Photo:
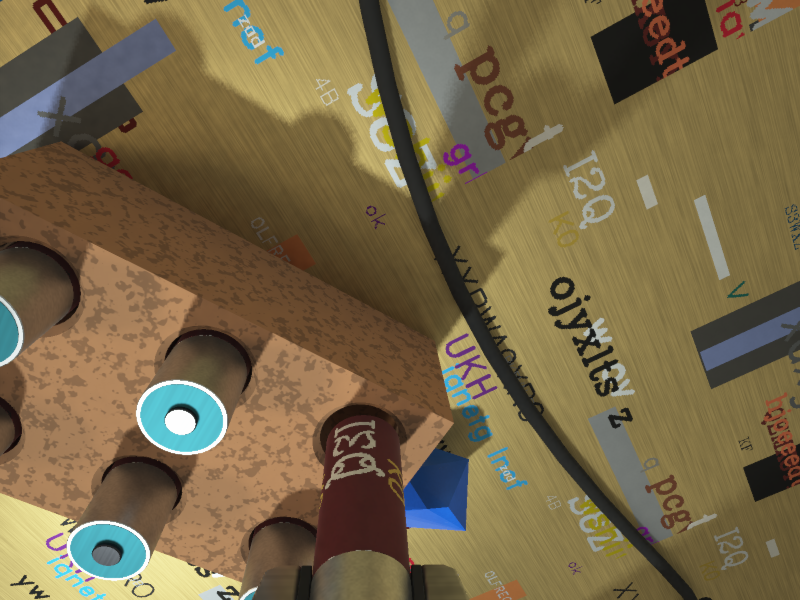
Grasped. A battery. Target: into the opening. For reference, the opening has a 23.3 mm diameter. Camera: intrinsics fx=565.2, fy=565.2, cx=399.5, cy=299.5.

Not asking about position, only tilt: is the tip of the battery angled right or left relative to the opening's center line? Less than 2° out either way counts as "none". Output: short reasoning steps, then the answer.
Tip at (363, 444)
30 mm back along its center line: (362, 524)
If it were straight, that would be at (362, 524)
The difference has a component of 0.0 px left
At about 4.21 px/mm, that's 0.0 / 4.21 = 0.0 mm
Its tail end leans asin(0.0 / 30) = 0° that way
Answer: none
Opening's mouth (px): (359, 442)
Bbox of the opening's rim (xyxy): [319, 408, 399, 474]
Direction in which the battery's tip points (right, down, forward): [-0.05, -0.39, 0.92]
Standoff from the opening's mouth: 1.2 mm
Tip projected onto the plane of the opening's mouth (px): (363, 442)
